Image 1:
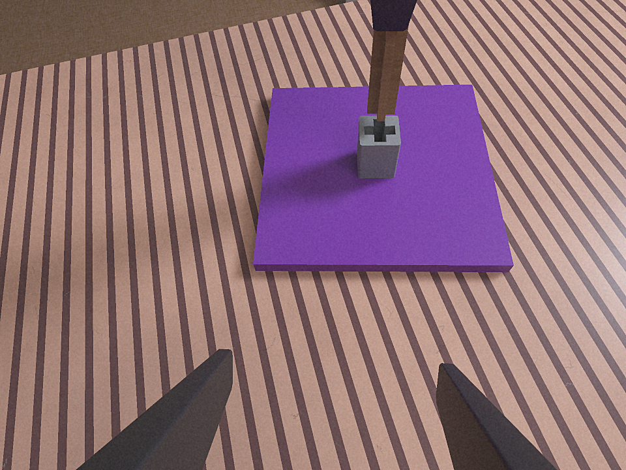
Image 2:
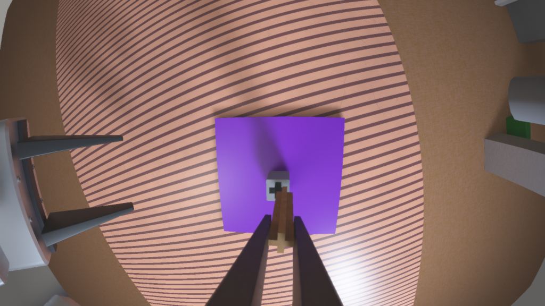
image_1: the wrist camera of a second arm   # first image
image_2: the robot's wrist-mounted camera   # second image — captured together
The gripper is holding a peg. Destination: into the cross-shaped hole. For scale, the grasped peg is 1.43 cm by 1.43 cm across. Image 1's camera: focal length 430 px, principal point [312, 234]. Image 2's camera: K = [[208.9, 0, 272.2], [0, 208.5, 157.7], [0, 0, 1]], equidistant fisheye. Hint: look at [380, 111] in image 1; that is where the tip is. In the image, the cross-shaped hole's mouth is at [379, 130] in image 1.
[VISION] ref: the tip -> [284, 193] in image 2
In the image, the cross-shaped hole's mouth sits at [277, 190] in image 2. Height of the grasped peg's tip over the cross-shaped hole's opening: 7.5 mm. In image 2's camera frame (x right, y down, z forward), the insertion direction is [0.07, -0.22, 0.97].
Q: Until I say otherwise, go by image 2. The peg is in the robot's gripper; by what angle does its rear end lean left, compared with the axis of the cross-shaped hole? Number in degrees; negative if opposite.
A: 0
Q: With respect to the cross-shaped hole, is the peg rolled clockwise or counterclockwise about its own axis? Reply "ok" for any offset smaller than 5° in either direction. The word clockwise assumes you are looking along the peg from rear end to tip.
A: ok
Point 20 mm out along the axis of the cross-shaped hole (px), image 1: [382, 101]
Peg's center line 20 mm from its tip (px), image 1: [384, 80]
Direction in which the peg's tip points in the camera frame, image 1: [0.05, 0.50, 0.87]
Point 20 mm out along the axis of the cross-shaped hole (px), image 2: [276, 199]
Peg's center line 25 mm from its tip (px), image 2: [283, 206]
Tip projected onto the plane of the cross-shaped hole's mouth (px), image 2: [284, 190]
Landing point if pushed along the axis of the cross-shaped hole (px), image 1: [379, 121]
